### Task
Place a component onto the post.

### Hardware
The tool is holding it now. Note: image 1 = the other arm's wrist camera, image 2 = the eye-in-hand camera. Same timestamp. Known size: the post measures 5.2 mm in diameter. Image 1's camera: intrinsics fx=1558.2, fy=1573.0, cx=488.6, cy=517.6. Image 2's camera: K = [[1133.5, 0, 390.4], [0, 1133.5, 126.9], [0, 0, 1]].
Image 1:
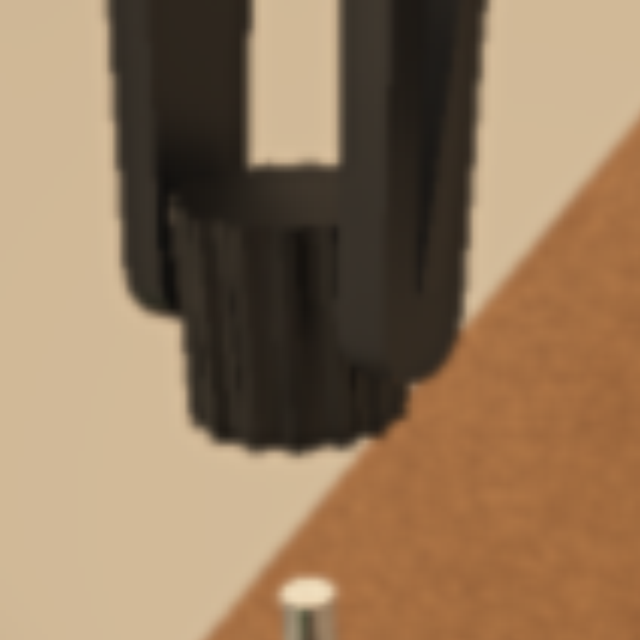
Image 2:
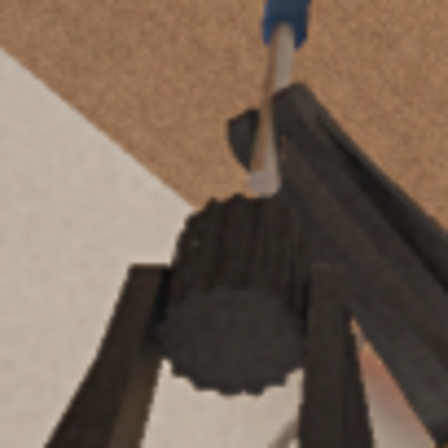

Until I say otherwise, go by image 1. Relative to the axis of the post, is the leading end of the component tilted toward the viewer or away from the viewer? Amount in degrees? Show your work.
If it were straight, the component would be seen about 66° from end-on
It's seen about 66° from end-on
Its rear end leans 66 - 66 = 0°
Final answer: 0°
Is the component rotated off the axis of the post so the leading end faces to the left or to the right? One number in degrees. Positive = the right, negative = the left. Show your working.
Leading end at (300, 407)
20 mm back along its center line: (287, 198)
If it were straight, that would be at (287, 199)
The difference has a component of 0.8 px to the right
At about 11.38 px/mm, that's 0.8 / 11.38 = 0.1 mm
Its rear end leans asin(0.1 / 20) = 0° that way
Final answer: 0
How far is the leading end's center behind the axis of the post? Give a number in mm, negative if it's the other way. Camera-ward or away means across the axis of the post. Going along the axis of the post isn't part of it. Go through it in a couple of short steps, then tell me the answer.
Image 1: leading end at (300, 407), post at (307, 592)
Image 2: leading end at (246, 248), post at (263, 183)
Let g be the gap along the axis, d the offset away from image 1's camera, and s the offset to the right in image 1
s ≈ 0.3 mm
In image 1 it looks 17.3 mm out along the axis: 0.86 g + 0.51 d = 17.3
In image 2 it looks 10.1 mm out along the axis: 0.59 g - 0.51 d - 0.62 s = 10.1
Solving: g = 19.0 mm, d = 1.8 mm
Final answer: 1.8
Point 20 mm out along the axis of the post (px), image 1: (296, 405)
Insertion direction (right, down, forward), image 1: [0.00, 0.88, 0.47]
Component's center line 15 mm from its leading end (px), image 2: (236, 316)
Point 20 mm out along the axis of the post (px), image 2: (253, 261)
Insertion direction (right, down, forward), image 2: [-0.01, -0.55, 0.84]
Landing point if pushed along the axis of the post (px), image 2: (257, 175)
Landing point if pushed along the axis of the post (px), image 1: (310, 582)
